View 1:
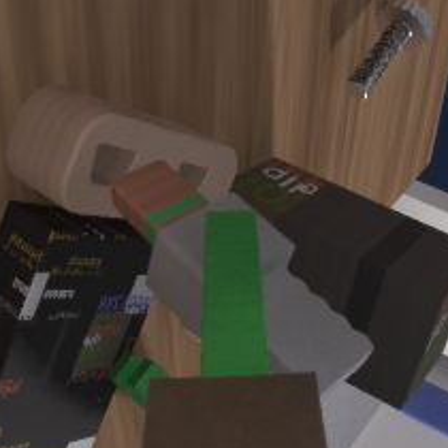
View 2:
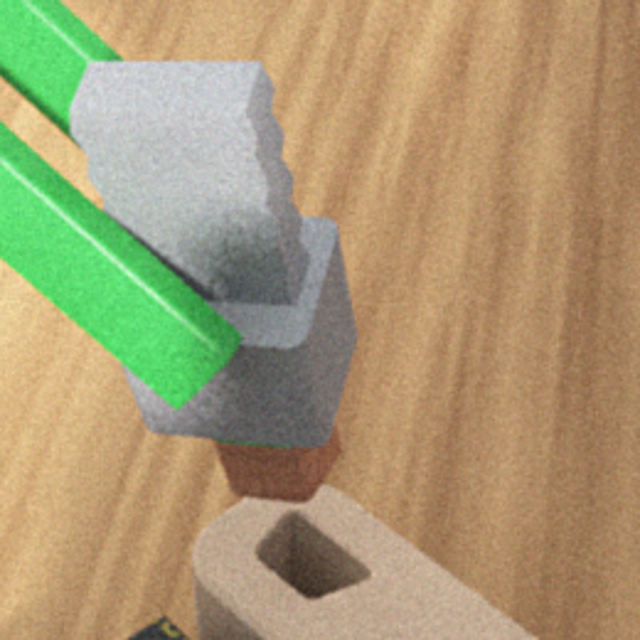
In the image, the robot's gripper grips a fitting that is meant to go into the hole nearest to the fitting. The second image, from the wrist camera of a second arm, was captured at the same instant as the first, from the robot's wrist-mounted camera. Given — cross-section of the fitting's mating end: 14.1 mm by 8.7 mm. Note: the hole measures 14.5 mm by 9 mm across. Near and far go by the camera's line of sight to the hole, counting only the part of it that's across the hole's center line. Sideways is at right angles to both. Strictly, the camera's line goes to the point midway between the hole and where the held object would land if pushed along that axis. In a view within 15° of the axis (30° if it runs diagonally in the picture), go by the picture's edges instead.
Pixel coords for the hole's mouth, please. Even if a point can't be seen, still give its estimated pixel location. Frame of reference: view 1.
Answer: [112, 166]
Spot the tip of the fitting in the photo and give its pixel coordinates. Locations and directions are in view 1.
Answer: [133, 183]
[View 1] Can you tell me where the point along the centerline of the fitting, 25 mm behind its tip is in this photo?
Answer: [216, 263]
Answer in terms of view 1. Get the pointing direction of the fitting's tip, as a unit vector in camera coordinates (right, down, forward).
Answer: [-0.70, -0.54, 0.47]
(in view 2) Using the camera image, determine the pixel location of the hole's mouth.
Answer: [308, 557]
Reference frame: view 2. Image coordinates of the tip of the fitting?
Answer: [278, 471]
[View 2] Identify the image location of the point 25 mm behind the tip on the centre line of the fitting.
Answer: [238, 335]
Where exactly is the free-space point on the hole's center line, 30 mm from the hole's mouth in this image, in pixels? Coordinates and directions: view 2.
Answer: [312, 371]
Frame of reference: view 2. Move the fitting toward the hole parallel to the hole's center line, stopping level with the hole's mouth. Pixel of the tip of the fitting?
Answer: [278, 533]
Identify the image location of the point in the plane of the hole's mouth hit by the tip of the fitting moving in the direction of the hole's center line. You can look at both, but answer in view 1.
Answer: [97, 163]
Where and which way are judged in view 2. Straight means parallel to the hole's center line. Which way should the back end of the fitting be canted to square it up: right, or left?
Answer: It should be canted right.
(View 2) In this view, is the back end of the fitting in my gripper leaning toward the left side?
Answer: Yes
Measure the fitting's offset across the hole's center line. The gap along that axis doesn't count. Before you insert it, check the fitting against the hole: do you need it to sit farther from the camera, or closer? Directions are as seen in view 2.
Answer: Closer
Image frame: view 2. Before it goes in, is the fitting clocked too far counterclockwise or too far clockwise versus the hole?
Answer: counterclockwise
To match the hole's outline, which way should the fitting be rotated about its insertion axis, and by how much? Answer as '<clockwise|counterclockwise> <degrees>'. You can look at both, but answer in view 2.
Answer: clockwise 33
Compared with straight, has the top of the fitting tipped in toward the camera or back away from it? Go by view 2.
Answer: It has tipped 10 degrees in toward the camera.
